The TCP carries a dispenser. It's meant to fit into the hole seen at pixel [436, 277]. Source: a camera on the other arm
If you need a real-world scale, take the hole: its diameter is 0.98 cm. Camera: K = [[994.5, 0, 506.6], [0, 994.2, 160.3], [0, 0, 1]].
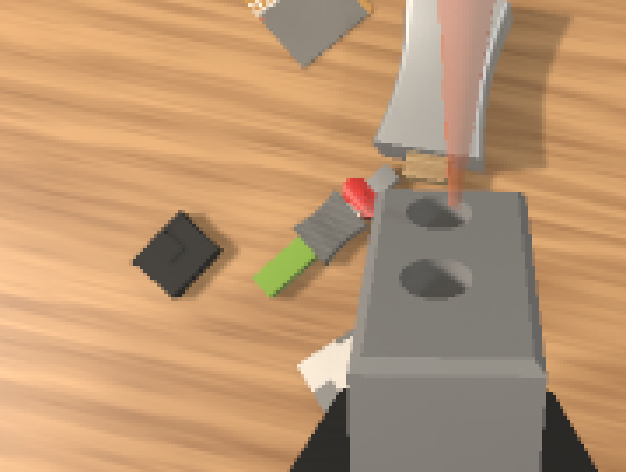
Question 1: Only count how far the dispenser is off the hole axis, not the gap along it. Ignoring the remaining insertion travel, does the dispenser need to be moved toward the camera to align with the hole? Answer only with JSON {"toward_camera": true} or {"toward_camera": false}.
{"toward_camera": true}
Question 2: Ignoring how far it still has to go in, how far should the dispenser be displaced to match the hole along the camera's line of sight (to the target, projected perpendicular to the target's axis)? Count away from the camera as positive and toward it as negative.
-12.2 mm
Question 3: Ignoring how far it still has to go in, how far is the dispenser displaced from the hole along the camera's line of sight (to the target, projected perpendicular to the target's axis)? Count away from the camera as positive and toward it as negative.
+12.2 mm
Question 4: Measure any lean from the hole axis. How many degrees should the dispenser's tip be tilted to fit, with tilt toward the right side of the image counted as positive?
2°
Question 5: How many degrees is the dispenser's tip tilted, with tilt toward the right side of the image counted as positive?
-2°
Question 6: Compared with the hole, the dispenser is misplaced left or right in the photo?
Right
